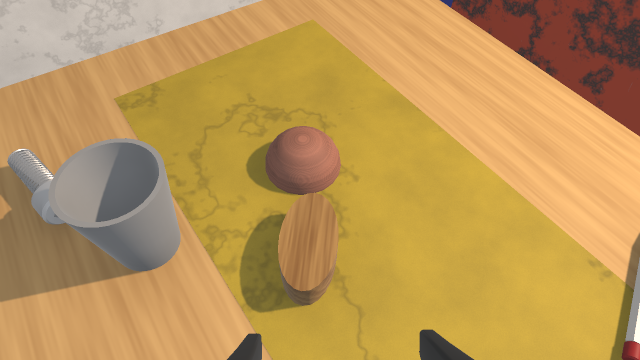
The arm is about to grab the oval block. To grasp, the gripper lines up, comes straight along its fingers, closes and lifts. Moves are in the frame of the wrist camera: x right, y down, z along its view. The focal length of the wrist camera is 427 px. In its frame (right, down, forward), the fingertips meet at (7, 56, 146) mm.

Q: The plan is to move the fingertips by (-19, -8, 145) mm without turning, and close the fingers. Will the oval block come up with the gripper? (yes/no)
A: yes
